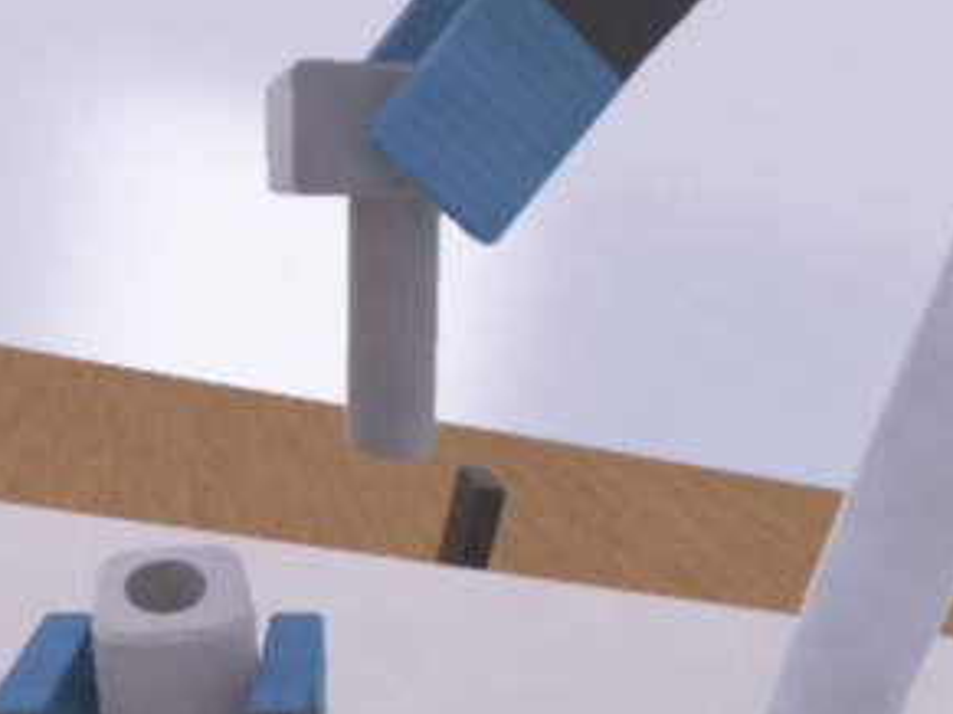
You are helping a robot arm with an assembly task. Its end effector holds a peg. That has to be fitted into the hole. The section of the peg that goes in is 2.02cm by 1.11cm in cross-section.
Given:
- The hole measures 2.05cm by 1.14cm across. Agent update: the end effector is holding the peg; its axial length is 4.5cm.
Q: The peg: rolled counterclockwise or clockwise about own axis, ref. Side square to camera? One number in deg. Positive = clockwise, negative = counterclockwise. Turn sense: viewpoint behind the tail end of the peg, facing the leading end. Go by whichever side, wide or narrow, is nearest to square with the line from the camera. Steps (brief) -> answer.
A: Across its leading end, its midline runs from [347, 445] to [431, 443]
Square to the camera, that would run from [347, 443] to [432, 445]
So it's rolled about 11° counterclockwise
So: -11
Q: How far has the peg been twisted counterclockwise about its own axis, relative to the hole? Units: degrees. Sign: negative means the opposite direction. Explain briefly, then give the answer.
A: Across its leading end, its midline runs from [347, 445] to [431, 443]
Matched to the hole, that would run from [347, 445] to [431, 443]
So it's rolled about 0°
So: 0
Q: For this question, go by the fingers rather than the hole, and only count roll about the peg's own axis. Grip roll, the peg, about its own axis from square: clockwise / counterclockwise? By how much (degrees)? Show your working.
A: Across its leading end, its midline runs from [347, 445] to [431, 443]
Square in the fingers, that would run from [347, 445] to [431, 443]
So it's rolled about 0°
So: 0 degrees
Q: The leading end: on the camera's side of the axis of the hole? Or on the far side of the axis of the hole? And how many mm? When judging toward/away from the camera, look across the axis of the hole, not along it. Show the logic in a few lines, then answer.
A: Leading end at [389, 444], hole at [165, 585]
Gap along the axis ≈ 21.0 mm
Pushed straight in, it lands at [391, 593]
Its miss has a component of 19.0 px towards the camera
Scale that way ≈ 2.74 px/mm
Offset = 19.0 / 2.74 = 6.9 mm
So: camera's side, 6.9 mm
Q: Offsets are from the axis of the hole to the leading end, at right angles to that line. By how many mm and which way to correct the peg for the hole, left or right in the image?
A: 30.7 mm left
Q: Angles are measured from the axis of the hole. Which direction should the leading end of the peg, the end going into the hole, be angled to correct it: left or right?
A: right
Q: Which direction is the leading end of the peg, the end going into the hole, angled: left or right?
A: left
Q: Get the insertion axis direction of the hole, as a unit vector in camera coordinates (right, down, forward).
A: [0.00, 0.93, 0.37]
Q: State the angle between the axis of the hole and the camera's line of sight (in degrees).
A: 68 degrees
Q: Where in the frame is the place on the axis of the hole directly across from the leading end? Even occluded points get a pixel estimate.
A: [153, 438]
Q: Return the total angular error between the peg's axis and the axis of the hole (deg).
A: 5 degrees
